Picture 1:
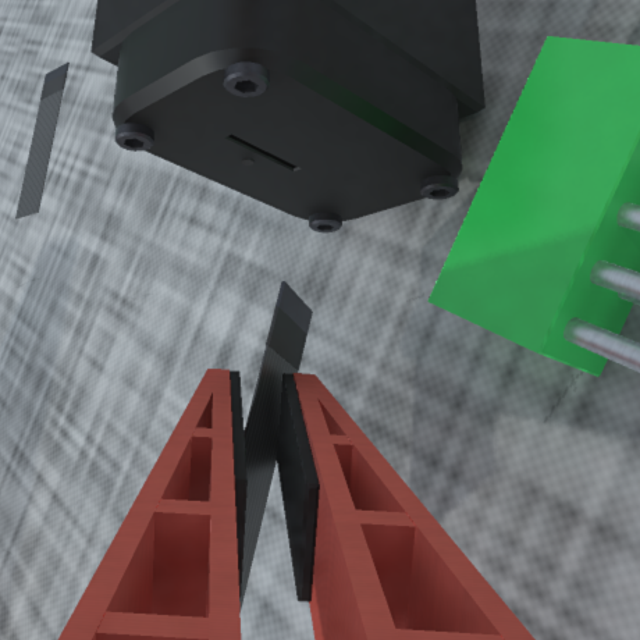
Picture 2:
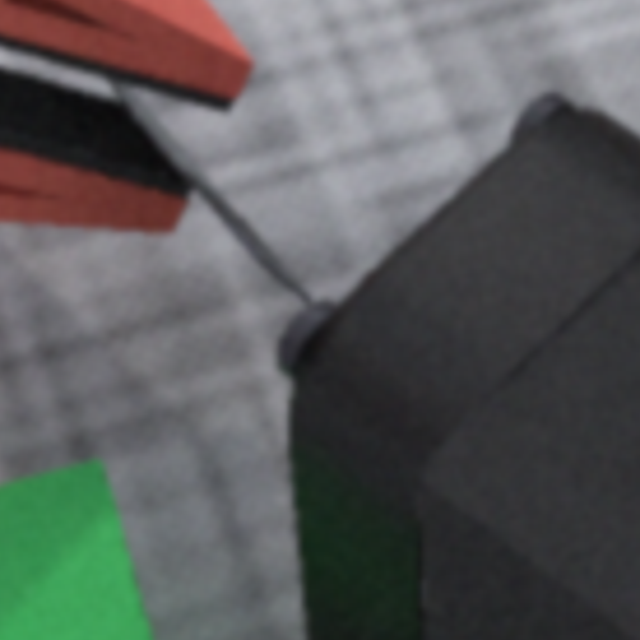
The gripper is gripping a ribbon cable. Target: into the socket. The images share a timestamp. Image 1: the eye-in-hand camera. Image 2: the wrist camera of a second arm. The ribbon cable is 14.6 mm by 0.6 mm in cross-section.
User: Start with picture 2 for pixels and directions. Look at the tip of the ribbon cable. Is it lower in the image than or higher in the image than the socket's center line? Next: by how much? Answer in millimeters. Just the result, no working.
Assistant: 2.9 mm lower
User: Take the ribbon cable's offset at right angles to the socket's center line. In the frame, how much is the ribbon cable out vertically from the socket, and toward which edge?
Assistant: 2.9 mm, toward the bottom edge
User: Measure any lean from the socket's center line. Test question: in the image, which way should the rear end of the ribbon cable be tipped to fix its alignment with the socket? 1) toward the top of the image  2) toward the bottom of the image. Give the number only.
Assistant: 2
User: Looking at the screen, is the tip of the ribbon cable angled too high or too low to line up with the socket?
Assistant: Too low
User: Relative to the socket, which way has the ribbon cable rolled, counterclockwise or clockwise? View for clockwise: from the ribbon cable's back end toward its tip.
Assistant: Clockwise
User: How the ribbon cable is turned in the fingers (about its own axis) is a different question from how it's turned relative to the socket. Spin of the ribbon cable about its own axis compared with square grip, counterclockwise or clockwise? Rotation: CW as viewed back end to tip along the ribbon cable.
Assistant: Counterclockwise
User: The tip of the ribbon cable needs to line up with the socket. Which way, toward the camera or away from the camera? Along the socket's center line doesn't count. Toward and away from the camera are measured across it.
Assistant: Toward
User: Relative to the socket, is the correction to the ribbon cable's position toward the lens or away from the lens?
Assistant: Toward the lens
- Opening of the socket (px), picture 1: [264, 153]
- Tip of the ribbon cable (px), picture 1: [298, 297]
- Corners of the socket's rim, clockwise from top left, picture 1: [227, 137], [231, 135], [298, 168], [293, 170]
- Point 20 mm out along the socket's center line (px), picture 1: [260, 275]
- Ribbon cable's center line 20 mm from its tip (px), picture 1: [266, 423]
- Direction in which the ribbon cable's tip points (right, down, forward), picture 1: [0.27, -0.91, 0.32]
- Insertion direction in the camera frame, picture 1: [0.06, -0.92, 0.38]
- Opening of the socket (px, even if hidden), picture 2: [460, 363]
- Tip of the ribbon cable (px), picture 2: [287, 283]
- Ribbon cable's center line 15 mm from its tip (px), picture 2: [178, 155]
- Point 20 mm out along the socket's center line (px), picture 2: [265, 222]
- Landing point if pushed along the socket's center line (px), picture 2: [478, 423]
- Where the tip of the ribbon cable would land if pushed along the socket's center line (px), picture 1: [299, 179]
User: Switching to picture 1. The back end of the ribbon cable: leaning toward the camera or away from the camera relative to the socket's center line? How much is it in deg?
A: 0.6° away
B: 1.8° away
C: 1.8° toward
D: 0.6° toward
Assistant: B
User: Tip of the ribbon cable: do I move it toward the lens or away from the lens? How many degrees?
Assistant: Away from the lens, 1.8°
